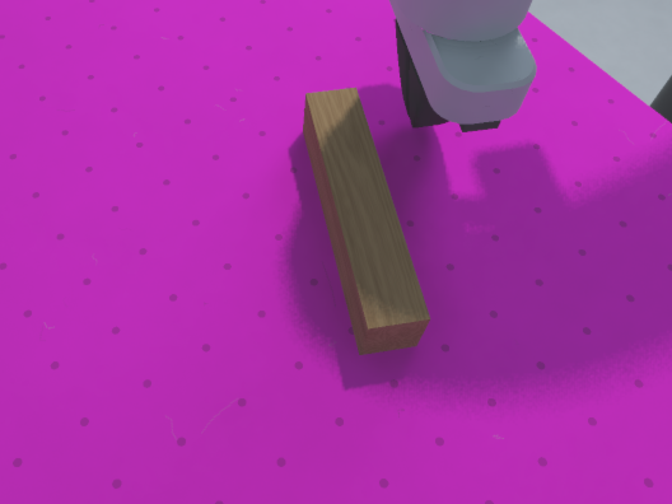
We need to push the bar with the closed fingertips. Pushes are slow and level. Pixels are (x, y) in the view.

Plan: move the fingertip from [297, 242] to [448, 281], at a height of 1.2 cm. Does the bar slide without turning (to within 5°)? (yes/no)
no
